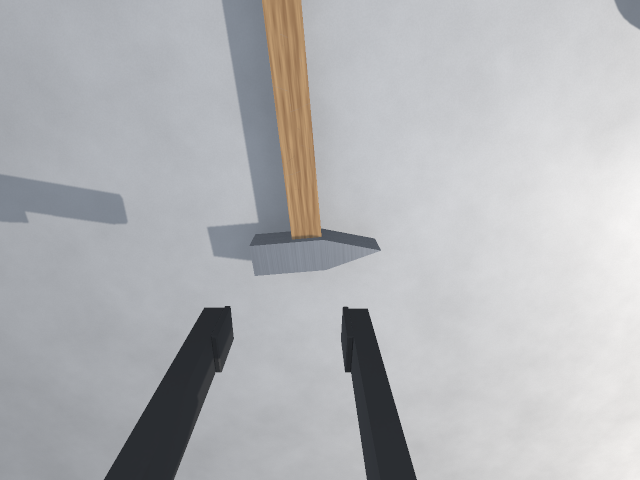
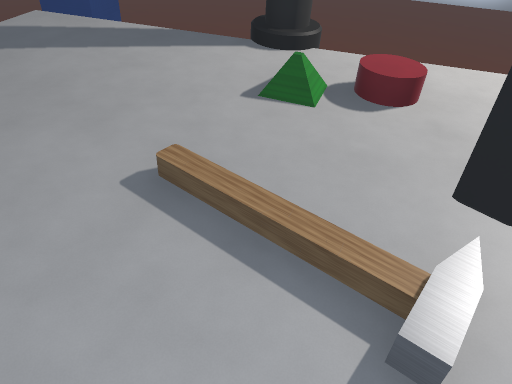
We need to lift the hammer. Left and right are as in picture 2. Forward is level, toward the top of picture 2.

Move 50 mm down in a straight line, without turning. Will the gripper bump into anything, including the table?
No
